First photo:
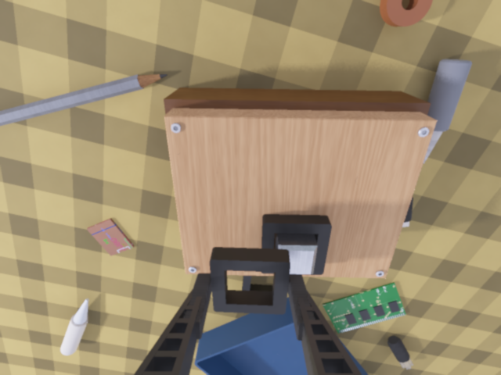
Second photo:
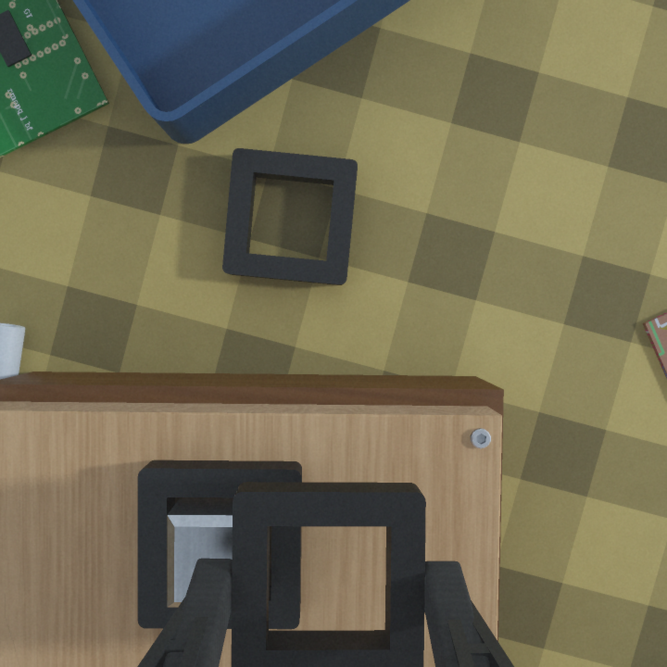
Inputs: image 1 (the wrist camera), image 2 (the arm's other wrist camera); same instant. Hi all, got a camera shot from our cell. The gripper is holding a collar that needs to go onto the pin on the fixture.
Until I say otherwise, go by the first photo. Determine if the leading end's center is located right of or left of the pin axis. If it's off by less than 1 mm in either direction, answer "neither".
left
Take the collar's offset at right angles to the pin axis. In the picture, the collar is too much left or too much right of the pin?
Too much left
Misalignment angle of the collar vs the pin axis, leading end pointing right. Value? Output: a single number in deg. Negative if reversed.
1
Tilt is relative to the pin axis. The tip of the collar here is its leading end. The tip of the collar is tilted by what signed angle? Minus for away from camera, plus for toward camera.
+2°
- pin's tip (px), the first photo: (296, 262)
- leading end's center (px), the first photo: (250, 274)
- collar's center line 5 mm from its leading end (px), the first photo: (249, 282)
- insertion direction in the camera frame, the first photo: [0.02, -0.47, 0.88]
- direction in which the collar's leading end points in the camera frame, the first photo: [0.03, -0.50, 0.87]
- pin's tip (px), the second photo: (212, 564)
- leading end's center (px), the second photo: (327, 572)
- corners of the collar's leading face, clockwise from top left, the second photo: (237, 481), (419, 482), (416, 662), (235, 662)
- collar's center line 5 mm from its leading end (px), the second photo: (328, 580)
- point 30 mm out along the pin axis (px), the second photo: (186, 626)
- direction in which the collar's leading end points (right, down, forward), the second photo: [-0.03, -0.01, 1.00]
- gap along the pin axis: 7.9 mm
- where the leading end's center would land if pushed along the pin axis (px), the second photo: (327, 558)
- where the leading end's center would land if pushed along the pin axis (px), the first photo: (250, 263)
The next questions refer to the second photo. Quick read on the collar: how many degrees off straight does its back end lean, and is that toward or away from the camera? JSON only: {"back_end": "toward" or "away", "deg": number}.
{"back_end": "toward", "deg": 2}
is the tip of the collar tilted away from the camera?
yes
